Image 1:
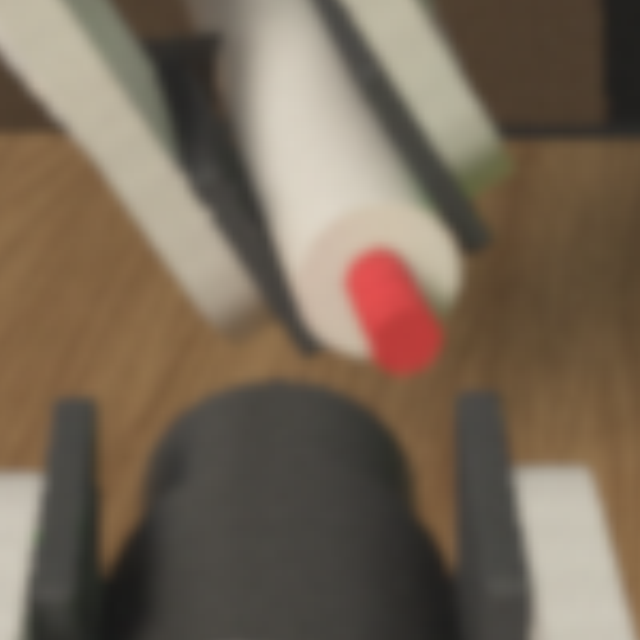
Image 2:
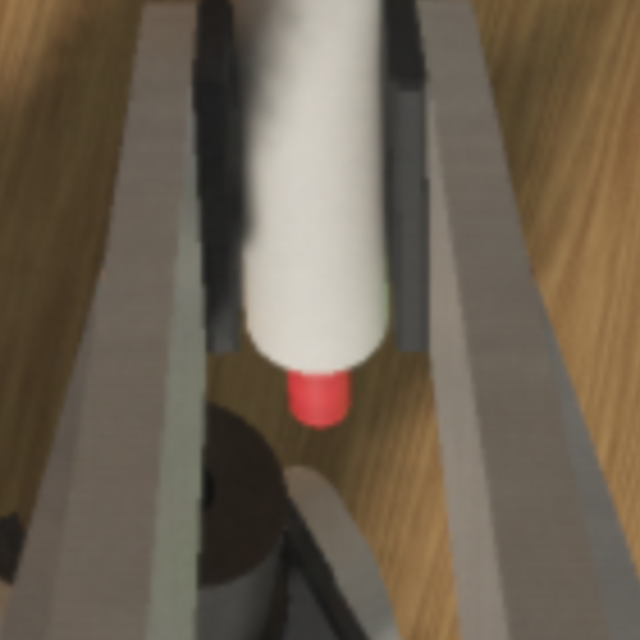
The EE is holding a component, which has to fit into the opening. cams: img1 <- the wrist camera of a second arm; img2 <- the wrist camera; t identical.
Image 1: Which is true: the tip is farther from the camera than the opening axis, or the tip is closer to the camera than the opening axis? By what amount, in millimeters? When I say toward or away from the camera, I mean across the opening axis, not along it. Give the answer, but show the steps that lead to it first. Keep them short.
Image 1: tip at [405, 340], opening at [278, 501]
Image 2: tip at [319, 401], opening at [184, 486]
Let g be the gap along the axis, d the offset away from image 1's camera, and s the offset to the right in image 1
s ≈ 8.2 mm
In image 1 it looks 9.1 mm out along the axis: 0.59 g - 0.8 d + 0.04 s = 9.1
In image 2 it looks 7.1 mm out along the axis: 0.66 g + 0.63 d + 0.4 s = 7.1
Solving: g = 9.5 mm, d = -3.9 mm
Answer: 3.9 mm closer

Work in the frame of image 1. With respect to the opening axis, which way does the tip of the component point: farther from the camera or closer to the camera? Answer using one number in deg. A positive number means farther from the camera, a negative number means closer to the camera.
-4
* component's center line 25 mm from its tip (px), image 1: [328, 172]
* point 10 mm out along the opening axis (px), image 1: [276, 398]
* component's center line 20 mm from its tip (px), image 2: [312, 179]
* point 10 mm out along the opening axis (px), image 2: [202, 382]
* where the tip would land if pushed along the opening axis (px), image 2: [300, 499]
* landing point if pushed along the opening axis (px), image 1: [416, 434]

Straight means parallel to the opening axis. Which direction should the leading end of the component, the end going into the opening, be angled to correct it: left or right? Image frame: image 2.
left

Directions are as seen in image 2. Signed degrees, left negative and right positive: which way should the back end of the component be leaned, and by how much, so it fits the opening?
+10°
